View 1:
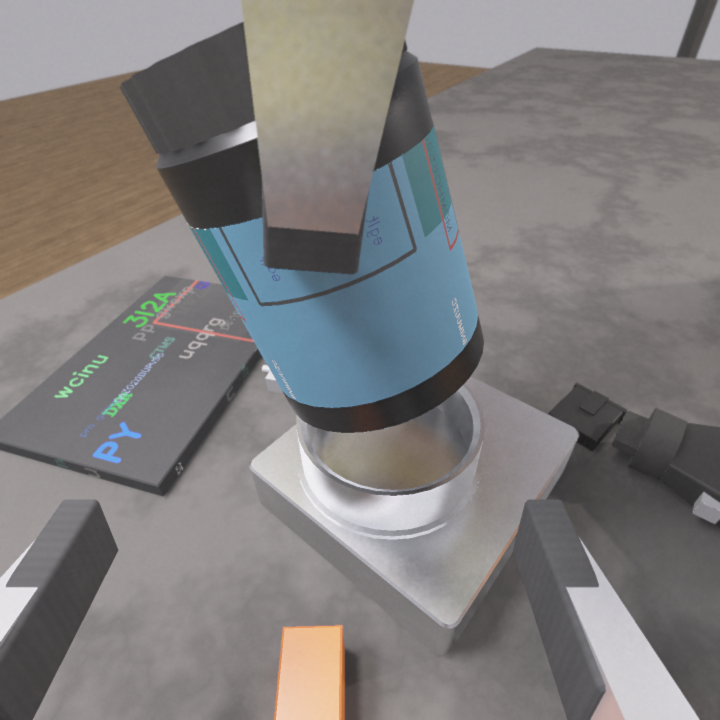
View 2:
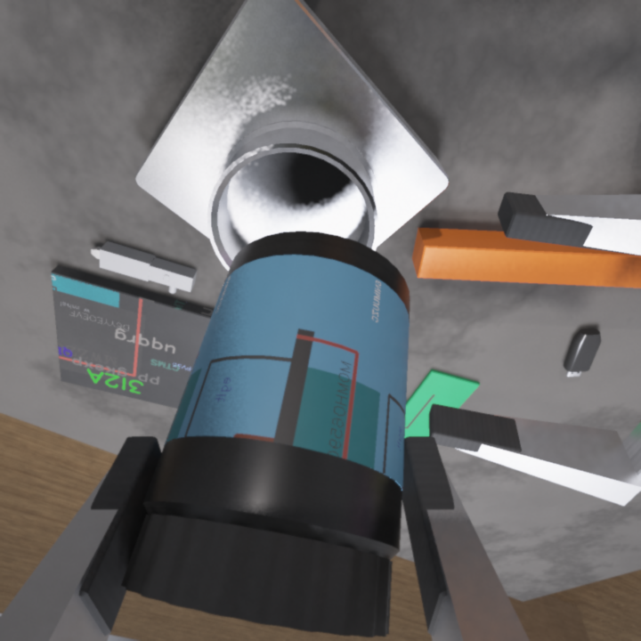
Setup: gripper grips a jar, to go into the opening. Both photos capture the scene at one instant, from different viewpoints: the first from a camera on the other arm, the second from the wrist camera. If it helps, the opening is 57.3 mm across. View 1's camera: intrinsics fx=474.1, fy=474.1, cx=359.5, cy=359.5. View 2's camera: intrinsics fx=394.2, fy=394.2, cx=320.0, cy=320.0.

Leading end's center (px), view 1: [383, 364]
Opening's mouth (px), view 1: [389, 414]
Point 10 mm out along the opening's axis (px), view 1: [390, 393]
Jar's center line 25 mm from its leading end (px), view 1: [353, 287]
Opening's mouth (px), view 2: [293, 233]
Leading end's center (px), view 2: [318, 292]
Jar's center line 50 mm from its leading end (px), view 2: [287, 452]
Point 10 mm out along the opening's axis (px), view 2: [290, 246]
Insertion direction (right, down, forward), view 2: [0.03, -0.63, 0.77]
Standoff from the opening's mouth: 33.1 mm
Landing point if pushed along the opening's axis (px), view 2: [322, 241]
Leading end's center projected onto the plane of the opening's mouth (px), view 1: [382, 439]

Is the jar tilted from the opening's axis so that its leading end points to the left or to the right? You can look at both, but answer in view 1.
Right

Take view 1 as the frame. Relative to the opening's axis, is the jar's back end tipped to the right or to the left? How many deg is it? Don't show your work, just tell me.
Left, 18 degrees

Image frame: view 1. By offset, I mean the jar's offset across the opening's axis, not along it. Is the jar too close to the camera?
Yes.

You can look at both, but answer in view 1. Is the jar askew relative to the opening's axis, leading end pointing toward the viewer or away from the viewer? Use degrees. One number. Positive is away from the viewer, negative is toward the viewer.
-6

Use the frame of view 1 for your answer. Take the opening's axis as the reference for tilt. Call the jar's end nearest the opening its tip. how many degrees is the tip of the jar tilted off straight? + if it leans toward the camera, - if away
+6°

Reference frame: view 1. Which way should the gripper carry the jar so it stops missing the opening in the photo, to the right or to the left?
It should carry it to the right.

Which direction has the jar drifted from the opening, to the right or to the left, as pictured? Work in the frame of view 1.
It has drifted to the left.
